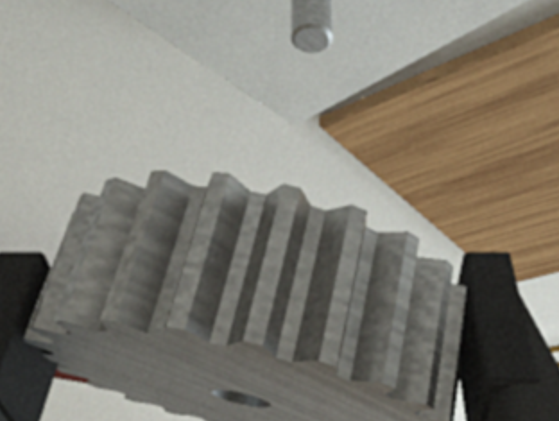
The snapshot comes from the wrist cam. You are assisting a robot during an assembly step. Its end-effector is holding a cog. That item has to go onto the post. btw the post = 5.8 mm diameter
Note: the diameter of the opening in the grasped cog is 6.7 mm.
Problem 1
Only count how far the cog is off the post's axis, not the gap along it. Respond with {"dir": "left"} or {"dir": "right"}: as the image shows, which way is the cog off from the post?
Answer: {"dir": "left"}
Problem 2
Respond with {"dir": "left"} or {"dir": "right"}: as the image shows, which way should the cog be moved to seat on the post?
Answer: {"dir": "right"}
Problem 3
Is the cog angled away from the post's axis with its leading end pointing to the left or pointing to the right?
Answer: right
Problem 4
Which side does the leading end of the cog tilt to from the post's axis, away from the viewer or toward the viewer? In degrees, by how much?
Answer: toward, 1°
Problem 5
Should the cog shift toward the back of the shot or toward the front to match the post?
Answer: Toward the front
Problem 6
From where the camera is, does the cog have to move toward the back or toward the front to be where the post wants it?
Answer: front
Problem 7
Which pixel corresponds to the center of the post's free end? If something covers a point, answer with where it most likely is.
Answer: x=311, y=41
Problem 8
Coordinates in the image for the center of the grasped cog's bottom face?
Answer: x=271, y=279
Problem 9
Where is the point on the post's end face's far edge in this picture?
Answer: x=311, y=53
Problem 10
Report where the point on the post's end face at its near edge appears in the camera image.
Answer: x=312, y=28
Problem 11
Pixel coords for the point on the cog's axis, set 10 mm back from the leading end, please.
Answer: x=251, y=358
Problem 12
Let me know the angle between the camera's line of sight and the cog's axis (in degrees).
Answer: 69°
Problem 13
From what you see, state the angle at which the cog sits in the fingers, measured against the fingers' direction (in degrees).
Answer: 21°
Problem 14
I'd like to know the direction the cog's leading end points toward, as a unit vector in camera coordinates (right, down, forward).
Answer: [0.19, -0.91, 0.37]
